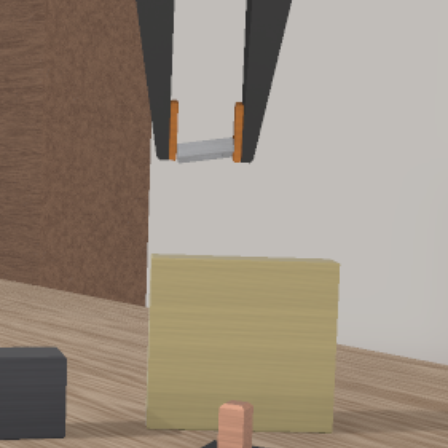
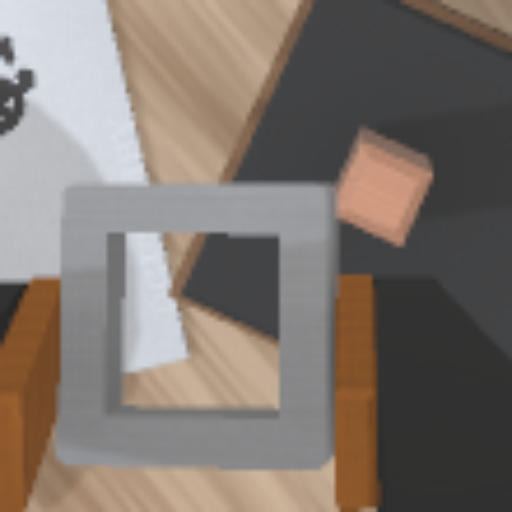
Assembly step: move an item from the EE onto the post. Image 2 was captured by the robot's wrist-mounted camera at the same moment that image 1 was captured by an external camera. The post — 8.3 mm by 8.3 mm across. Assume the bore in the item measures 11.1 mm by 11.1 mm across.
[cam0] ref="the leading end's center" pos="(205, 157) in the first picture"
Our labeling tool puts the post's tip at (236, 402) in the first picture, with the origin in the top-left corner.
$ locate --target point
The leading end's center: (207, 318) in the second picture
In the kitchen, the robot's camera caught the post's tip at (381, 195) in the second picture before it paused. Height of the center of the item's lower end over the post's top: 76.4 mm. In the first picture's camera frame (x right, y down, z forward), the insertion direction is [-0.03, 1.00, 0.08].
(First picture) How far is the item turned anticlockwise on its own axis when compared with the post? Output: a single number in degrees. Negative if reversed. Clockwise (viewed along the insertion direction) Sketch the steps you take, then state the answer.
Across its leading end, its midline runs from (178, 160) to (233, 154)
Matched to the post, that would run from (180, 161) to (231, 153)
So it's rolled about 25° anticlockwise
Answer: 25
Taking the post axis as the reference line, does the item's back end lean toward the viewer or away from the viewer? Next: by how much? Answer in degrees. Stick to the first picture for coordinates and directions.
5° away
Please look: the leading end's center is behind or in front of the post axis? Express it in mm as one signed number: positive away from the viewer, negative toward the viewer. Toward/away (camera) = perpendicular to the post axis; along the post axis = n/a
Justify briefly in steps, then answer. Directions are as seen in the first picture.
Leading end at (205, 157), post at (236, 402)
Gap along the axis ≈ 76.4 mm
Pushed straight on, it lands at (197, 399)
Its miss has a component of 1.3 px away from the viewer
Scale that way ≈ 0.69 px/mm
Offset = 1.3 / 0.69 = 1.9 mm
Answer: 1.9
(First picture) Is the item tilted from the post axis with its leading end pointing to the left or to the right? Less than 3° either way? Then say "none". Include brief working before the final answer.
Leading end at (205, 157)
10 mm back along its center line: (201, 125)
If it were straight, that would be at (206, 125)
The difference has a component of 5.0 px to the left
At about 3.22 px/mm, that's 5.0 / 3.22 = 1.6 mm
Its back end leans asin(1.6 / 10) = 9° that way, so its leading end points to the right
Answer: right
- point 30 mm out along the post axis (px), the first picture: (240, 308)
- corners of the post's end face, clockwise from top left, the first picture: (224, 403), (231, 399), (248, 402), (241, 405)
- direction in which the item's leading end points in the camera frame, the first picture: [0.12, 0.99, -0.02]
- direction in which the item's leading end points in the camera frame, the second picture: [0.14, 0.16, 0.98]
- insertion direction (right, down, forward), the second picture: [-0.01, 0.07, 1.00]
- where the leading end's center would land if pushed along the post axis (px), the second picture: (264, 172)
